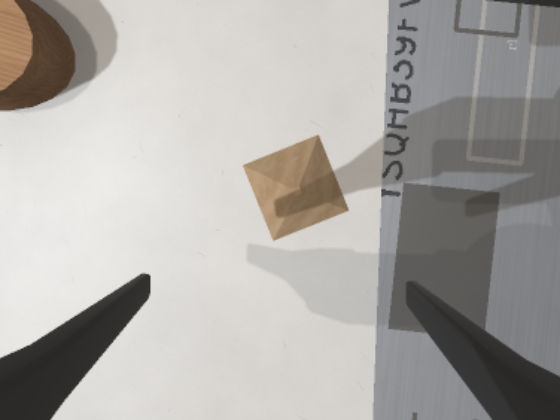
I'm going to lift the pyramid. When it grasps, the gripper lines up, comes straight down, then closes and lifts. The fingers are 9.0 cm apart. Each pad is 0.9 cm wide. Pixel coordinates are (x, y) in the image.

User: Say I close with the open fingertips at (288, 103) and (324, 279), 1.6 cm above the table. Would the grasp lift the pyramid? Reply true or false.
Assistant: false
